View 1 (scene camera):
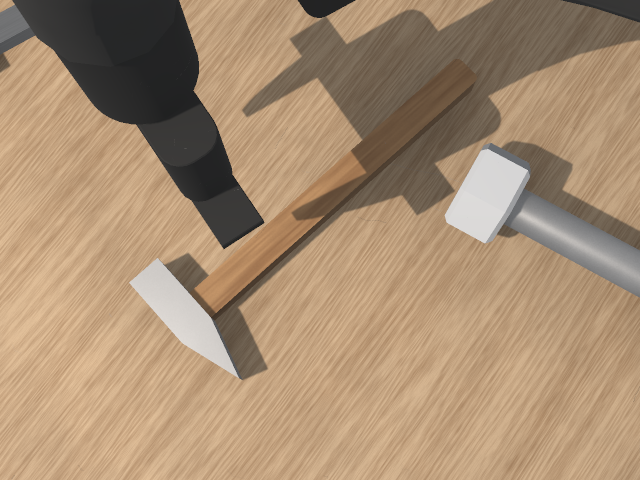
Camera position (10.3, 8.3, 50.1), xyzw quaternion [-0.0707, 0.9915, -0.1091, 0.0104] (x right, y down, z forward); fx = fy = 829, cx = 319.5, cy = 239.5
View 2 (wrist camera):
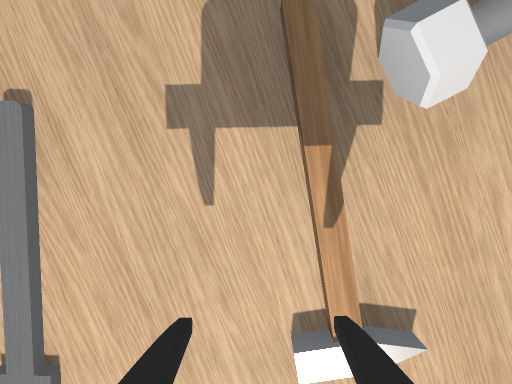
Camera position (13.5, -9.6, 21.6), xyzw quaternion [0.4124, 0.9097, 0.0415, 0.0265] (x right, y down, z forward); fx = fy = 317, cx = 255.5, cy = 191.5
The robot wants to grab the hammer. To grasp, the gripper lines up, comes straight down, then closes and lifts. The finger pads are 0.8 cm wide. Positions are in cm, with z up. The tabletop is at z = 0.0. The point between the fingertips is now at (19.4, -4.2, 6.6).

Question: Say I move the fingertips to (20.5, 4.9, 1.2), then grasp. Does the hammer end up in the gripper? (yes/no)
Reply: no
